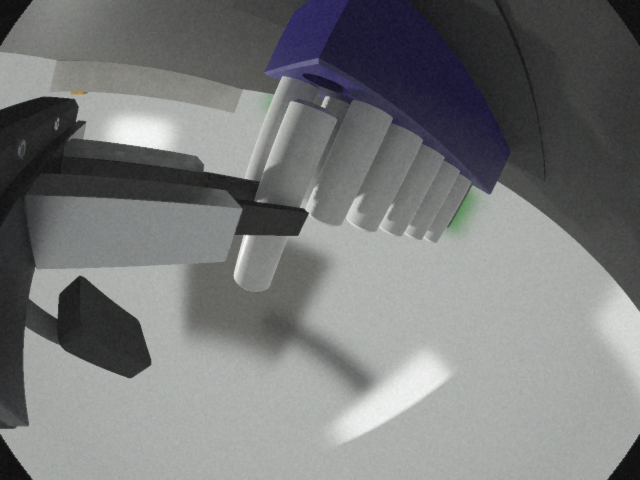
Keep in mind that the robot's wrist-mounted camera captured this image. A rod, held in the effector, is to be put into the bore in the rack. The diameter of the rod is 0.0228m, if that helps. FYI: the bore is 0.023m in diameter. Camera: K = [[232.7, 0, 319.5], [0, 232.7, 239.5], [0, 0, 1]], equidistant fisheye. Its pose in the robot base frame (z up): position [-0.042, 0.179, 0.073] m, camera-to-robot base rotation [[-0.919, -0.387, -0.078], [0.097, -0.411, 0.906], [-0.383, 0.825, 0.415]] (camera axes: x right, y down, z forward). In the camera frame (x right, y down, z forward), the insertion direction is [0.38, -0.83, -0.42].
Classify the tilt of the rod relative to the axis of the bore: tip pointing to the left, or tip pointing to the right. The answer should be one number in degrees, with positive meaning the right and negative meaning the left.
0
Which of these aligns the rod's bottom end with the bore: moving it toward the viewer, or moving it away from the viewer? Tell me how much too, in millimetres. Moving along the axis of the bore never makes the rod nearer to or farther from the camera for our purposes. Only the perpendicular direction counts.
Can't tell exactly from this view: probably between 7 mm toward and 3 mm away. I'd look again from closer, or from another side.
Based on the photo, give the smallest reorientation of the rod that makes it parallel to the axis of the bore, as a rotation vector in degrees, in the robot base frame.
[0, 0, 0]
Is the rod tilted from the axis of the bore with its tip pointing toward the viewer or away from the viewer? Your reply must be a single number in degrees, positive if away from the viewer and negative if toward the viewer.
0
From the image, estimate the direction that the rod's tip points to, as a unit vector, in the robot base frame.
[0.00, 0.00, -1.00]
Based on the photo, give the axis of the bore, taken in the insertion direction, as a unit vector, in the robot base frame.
[0.00, 0.00, -1.00]
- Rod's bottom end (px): [315, 106]
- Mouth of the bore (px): [326, 83]
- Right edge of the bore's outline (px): [349, 93]
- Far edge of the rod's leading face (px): [315, 108]
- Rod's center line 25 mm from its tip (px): [295, 155]
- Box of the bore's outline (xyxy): [302, 73, 349, 94]
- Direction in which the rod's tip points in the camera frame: [0.39, -0.83, -0.41]
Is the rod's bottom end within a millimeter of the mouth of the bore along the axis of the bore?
No
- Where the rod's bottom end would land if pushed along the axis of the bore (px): [325, 83]
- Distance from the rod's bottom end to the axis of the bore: 0 mm
